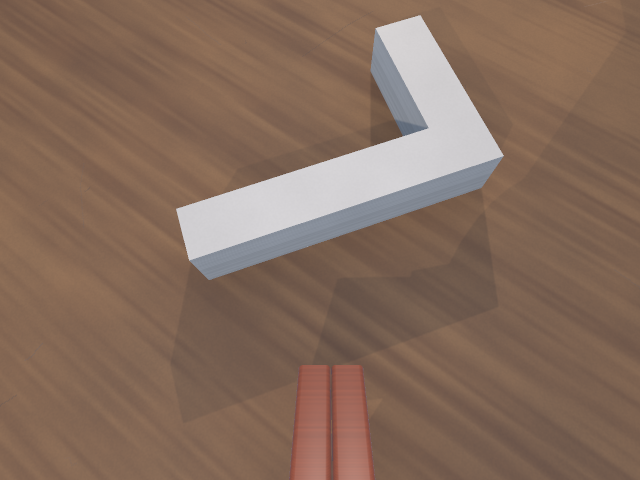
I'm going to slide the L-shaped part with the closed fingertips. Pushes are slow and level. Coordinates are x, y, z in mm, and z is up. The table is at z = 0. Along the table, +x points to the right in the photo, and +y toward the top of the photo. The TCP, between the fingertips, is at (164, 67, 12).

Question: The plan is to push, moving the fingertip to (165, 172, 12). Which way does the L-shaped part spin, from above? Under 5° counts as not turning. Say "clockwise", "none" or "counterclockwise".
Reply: clockwise

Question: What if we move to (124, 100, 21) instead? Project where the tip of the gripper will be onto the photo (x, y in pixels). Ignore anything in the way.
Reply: (206, 280)

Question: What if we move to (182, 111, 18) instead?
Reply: (385, 249)

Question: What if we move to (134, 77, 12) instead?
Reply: (235, 356)

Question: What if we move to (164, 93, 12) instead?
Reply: (330, 307)

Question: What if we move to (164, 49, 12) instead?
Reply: (332, 457)
